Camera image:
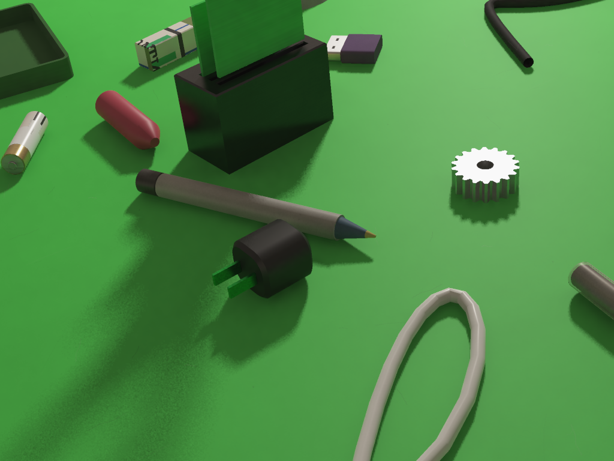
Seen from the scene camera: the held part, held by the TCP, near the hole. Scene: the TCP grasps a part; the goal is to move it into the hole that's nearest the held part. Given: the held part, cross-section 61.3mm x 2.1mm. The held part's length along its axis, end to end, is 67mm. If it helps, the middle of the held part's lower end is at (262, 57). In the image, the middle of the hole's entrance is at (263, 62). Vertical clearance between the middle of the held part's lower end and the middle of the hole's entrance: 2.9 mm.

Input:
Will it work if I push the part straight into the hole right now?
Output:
Yes. It's lined up and straight, so push it straight in.
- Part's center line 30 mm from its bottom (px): (255, 6)
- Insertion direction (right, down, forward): [0.10, 0.80, 0.59]
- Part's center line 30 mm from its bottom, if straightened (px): (255, 6)
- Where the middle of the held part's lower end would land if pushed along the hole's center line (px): (262, 62)
